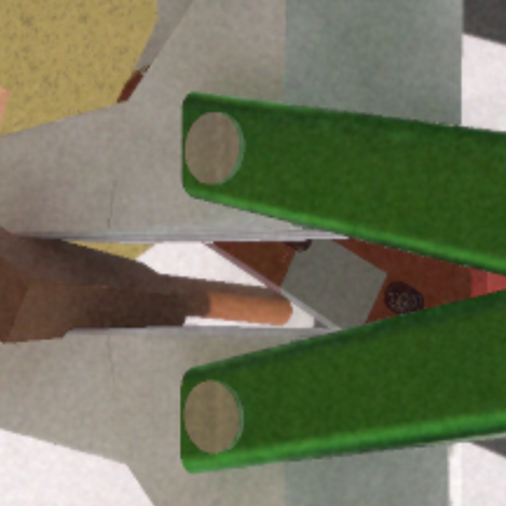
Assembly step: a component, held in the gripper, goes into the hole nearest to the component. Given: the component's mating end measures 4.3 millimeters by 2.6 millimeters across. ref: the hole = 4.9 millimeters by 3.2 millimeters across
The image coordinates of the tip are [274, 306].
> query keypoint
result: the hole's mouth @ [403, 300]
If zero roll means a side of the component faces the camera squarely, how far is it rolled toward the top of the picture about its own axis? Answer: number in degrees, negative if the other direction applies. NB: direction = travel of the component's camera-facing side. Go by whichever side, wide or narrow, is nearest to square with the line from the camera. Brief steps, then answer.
Across its tip, its midline runs from [268, 319] to [280, 293]
Square to the camera, that would run from [272, 321] to [276, 291]
So it's rolled about 22° toward the bottom of the picture
So: -22
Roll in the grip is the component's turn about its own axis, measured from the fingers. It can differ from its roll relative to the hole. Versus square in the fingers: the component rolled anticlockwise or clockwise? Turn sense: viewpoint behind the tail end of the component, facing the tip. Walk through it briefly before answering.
Across its tip, its midline runs from [268, 319] to [280, 293]
Square in the fingers, that would run from [273, 321] to [275, 291]
So it's rolled about 27° clockwise
So: Clockwise
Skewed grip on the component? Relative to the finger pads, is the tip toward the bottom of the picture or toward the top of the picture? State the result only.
Down
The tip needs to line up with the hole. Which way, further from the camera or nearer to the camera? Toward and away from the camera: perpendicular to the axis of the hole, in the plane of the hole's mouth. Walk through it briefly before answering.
Tip at [274, 306], hole at [403, 300]
Gap along the axis ≈ 22.2 mm
Pushed straight in, it lands at [417, 310]
Its miss has a component of 13.5 px nearer to the camera
Scale that way ≈ 8.83 px/mm
Offset = 13.5 / 8.83 = 1.5 mm
So: Further
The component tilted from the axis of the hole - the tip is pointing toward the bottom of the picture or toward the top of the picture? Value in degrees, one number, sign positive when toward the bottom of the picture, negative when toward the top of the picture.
3
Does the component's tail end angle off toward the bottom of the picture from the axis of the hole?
No
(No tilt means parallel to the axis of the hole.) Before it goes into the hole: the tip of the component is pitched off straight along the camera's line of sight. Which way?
Away from the lens
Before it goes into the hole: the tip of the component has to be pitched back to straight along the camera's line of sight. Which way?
Toward the lens
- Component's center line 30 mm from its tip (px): [32, 279]
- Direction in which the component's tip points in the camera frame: [0.71, 0.08, 0.70]
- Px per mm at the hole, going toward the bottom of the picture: 10.2
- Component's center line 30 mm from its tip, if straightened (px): [23, 300]
